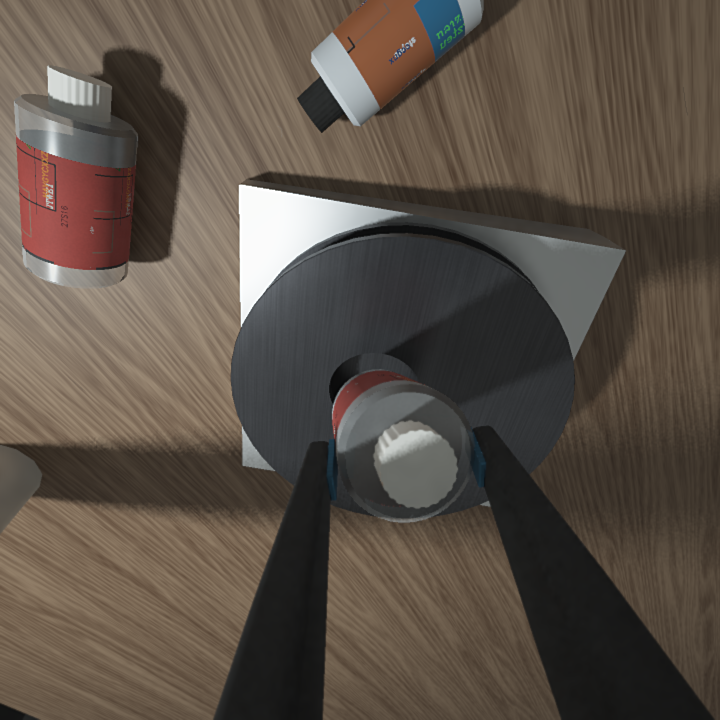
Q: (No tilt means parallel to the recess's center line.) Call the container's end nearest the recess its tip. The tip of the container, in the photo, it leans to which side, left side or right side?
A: left

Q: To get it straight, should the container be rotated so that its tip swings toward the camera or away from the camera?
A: Toward the camera

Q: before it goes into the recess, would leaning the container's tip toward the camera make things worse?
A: no

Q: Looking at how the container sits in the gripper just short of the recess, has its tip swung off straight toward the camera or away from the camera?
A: Its tip has swung 29° away from the camera.

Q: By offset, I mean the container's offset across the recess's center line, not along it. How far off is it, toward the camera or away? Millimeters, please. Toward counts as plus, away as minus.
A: +3.7 mm

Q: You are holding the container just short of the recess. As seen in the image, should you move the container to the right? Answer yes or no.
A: No

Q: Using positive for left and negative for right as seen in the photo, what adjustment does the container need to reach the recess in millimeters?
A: +2.1 mm
